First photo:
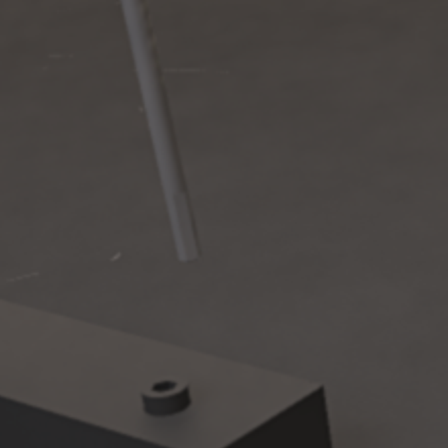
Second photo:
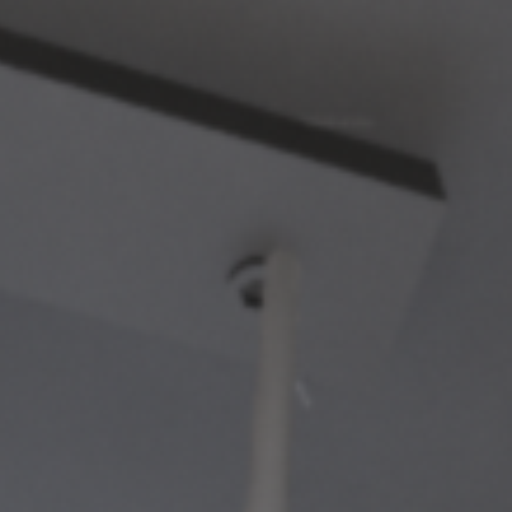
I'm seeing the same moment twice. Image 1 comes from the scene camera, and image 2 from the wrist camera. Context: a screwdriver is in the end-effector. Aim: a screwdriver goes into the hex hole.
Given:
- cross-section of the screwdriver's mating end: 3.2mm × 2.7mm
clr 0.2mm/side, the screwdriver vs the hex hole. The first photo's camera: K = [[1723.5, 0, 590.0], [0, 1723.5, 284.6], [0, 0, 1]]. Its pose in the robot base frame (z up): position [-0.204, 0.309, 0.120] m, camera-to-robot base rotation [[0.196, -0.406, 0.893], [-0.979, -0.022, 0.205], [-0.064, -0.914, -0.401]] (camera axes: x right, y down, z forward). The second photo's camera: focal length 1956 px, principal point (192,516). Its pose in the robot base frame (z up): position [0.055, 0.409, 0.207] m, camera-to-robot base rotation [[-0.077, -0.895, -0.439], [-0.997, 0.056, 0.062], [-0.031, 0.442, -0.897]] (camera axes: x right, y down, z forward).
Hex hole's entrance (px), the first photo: (164,386)
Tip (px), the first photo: (191,258)
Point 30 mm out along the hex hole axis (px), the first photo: (126,178)
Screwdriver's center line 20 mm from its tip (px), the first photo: (160,120)
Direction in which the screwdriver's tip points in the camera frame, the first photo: [0.10, 0.90, 0.42]
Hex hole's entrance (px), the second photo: (257,294)
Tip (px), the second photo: (282,263)
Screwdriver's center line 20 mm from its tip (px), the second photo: (277,347)
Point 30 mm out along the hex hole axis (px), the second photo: (257,408)
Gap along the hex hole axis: 15.4 mm
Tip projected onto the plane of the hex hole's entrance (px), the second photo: (280,214)
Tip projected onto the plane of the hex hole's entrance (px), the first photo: (208,359)

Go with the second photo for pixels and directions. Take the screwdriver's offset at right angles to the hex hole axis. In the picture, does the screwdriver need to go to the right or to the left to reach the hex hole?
It needs to go to the left.

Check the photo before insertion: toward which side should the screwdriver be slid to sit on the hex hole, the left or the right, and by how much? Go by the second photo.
The left, 2.4 mm

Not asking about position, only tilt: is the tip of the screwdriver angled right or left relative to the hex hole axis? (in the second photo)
Right

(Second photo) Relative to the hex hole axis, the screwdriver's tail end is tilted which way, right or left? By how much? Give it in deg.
2° left

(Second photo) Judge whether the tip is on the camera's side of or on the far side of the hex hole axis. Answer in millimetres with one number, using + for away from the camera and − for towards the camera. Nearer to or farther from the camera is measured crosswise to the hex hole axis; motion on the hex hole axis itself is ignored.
-8.5

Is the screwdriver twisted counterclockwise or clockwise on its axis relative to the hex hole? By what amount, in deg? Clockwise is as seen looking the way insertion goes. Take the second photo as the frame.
Can't tell exactly from this view: probably between 23° clockwise and 9° counterclockwise. A closer look or another angle would help.

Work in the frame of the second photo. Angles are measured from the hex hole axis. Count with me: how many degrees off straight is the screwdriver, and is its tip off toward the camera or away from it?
2 degrees, toward the camera.

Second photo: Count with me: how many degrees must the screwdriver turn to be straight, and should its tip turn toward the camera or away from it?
2 degrees, away from the camera.

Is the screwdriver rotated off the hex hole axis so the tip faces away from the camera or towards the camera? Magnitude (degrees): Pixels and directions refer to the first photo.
1° away

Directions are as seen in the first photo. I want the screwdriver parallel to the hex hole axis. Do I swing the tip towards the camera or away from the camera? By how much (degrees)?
1° towards
